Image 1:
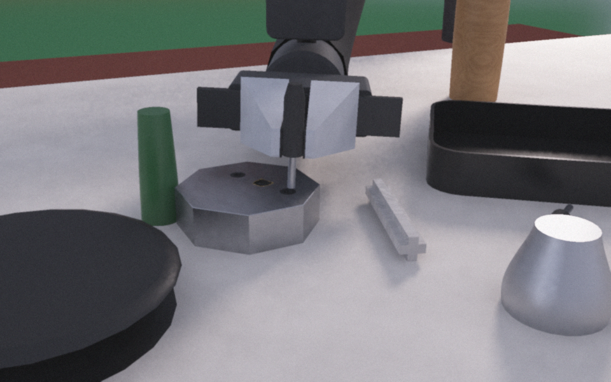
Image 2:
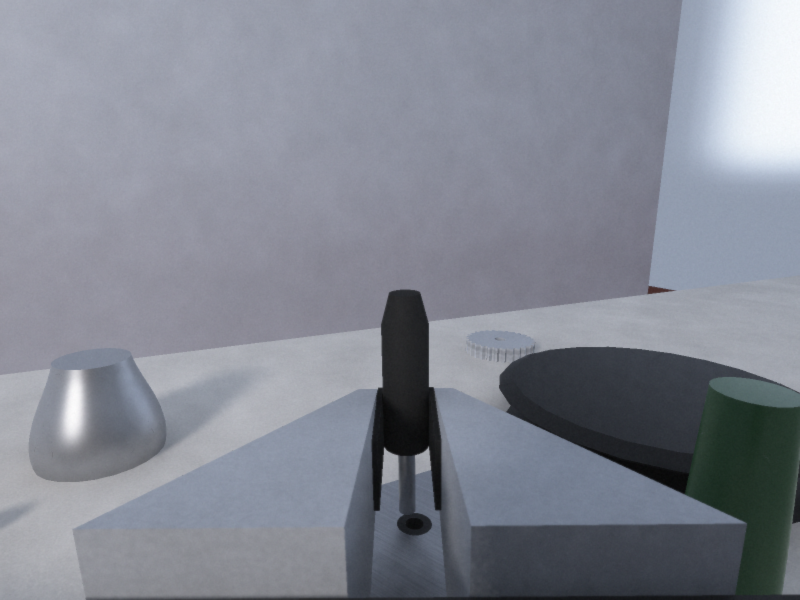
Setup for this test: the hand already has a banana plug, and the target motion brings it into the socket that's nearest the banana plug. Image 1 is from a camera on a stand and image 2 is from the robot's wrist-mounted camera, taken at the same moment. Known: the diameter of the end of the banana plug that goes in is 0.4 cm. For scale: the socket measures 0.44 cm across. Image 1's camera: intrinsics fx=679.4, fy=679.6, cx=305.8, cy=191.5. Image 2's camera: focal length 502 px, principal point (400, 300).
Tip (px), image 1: (291, 188)
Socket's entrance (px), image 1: (287, 191)
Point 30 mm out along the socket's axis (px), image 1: (288, 135)
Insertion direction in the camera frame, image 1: [-0.01, 0.93, 0.38]
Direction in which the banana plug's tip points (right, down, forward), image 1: [-0.04, 0.94, 0.35]
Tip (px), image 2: (407, 511)
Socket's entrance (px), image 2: (414, 523)
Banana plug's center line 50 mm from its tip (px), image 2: (404, 310)
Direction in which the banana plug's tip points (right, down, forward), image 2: [0.01, 0.97, 0.23]
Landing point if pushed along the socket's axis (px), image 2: (407, 520)
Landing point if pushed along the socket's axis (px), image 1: (291, 192)
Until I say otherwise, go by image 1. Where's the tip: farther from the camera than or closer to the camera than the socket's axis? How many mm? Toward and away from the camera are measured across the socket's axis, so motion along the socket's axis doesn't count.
Closer, 1 mm
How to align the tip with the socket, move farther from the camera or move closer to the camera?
Farther
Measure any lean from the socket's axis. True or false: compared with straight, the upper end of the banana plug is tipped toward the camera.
False
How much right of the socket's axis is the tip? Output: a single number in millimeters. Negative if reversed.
2
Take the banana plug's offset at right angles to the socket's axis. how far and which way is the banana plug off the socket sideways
2 mm right
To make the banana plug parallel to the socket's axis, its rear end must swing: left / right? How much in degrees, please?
Left, 2°
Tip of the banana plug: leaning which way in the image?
Left
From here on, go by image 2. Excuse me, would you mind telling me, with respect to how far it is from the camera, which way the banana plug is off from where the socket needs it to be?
Too far from the camera
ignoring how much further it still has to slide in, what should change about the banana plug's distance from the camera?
make it closer
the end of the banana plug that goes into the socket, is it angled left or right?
right
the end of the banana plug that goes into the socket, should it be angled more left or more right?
left
